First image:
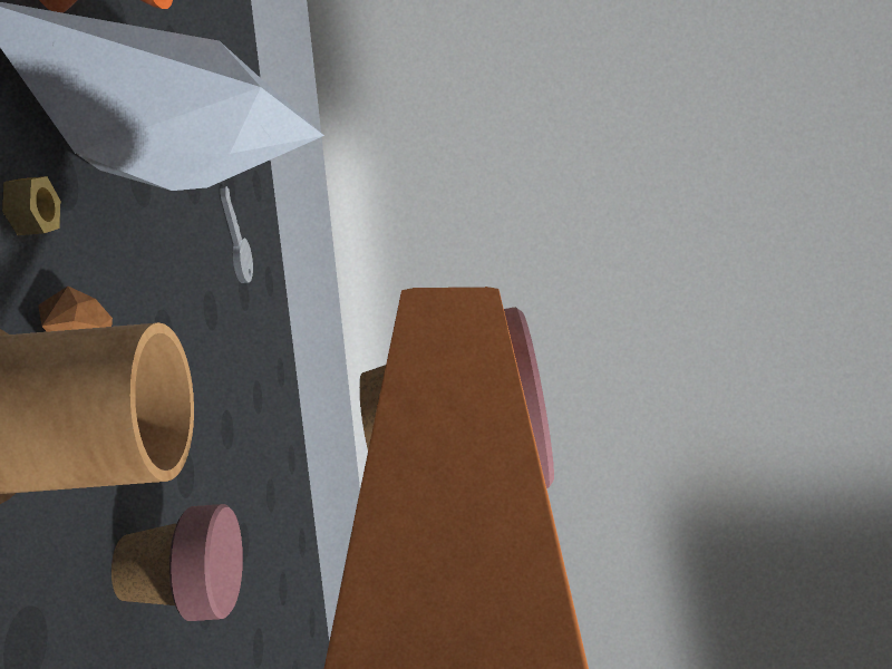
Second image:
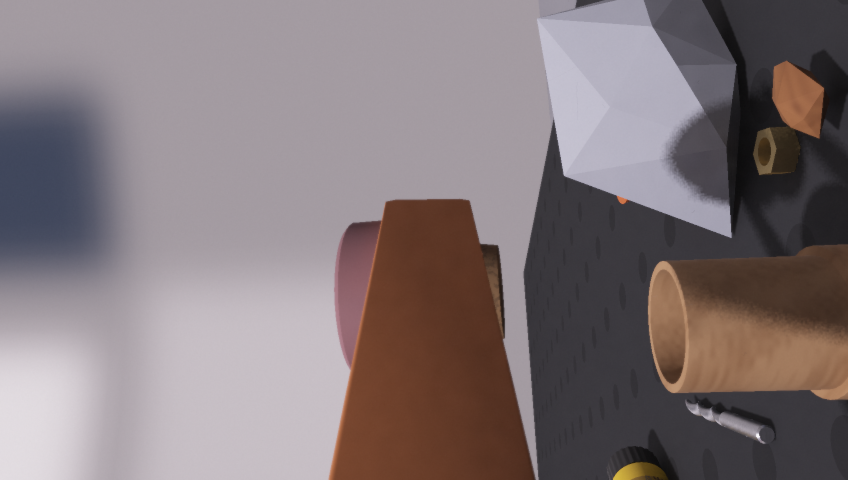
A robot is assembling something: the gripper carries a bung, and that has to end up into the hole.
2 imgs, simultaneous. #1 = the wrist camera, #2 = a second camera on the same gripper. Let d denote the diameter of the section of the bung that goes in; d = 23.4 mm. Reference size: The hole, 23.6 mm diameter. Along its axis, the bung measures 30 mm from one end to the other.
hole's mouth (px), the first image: [165, 401]
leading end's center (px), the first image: [371, 424]
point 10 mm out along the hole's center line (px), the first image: [223, 396]
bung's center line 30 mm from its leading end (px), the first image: [534, 395]
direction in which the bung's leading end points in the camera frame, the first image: [-0.98, 0.17, 0.03]
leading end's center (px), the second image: [501, 291]
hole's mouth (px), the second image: [666, 326]
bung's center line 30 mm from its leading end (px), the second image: [357, 300]
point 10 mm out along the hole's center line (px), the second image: [617, 327]
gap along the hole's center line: 34.1 mm
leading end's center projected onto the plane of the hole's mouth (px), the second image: [673, 285]
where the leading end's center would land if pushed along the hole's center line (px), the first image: [184, 438]
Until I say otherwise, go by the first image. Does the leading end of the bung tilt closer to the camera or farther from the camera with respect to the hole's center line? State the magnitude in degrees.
farther, 1°
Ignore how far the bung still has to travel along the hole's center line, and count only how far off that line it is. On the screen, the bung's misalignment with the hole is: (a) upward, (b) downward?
(b) downward
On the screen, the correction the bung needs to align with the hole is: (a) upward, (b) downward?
(a) upward
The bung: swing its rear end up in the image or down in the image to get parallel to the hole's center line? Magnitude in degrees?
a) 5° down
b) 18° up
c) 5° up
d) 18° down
a
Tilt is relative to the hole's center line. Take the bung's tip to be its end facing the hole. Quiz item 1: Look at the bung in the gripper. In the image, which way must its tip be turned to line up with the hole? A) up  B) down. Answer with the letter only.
A
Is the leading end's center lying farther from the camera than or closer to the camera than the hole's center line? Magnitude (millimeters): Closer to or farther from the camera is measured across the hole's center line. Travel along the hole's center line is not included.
farther, 8.1 mm
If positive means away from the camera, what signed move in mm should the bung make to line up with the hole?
-8.1 mm
